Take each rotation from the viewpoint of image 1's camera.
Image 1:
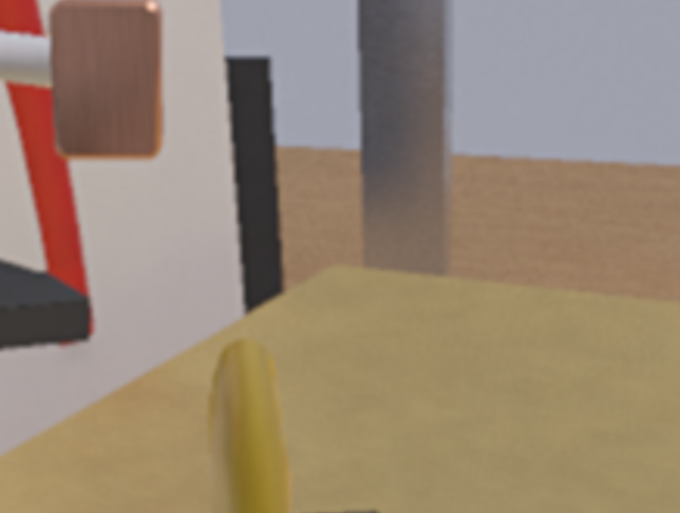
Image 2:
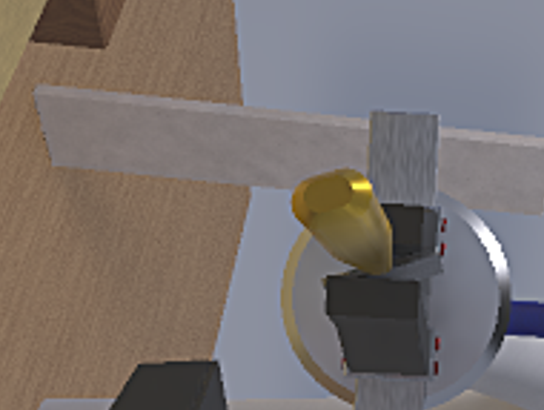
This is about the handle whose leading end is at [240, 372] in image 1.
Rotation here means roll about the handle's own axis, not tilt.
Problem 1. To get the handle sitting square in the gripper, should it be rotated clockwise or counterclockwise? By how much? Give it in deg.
counterclockwise, 20°
